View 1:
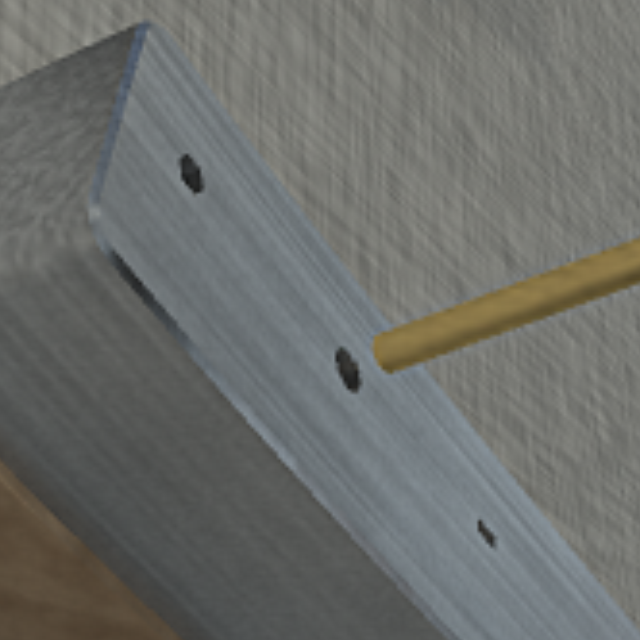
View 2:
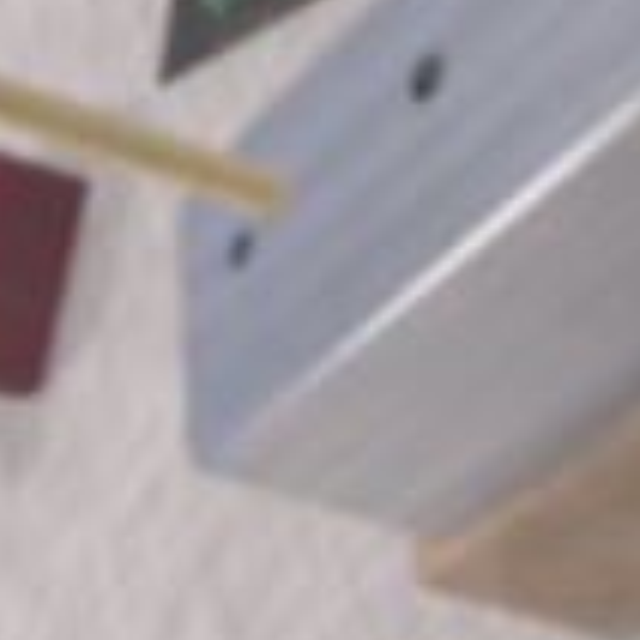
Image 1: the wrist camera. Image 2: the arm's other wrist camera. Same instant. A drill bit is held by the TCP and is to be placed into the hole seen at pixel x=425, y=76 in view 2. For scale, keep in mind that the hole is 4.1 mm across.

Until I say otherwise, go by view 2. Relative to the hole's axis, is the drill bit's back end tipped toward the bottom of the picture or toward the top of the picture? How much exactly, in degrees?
0.0°
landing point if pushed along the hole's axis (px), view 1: (293, 387)
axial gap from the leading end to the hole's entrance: 9 mm
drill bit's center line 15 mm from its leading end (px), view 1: (542, 296)
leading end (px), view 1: (380, 355)
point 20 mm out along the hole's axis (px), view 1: (548, 297)
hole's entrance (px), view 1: (348, 370)
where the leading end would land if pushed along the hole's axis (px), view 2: (375, 228)
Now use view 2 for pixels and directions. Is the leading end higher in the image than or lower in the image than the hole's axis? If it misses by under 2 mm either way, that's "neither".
lower
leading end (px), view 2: (273, 193)
